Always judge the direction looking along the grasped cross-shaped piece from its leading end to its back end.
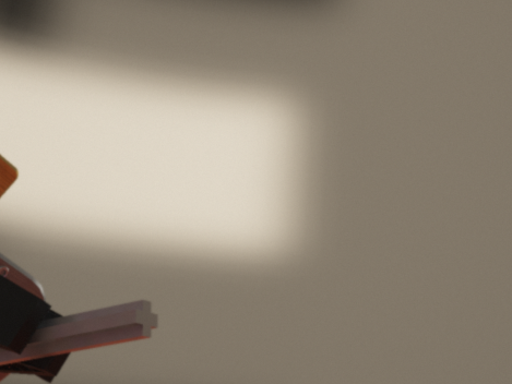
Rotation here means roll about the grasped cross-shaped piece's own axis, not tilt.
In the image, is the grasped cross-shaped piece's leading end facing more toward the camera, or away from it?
toward
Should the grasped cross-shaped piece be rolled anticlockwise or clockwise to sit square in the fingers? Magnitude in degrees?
clockwise, 18 deg
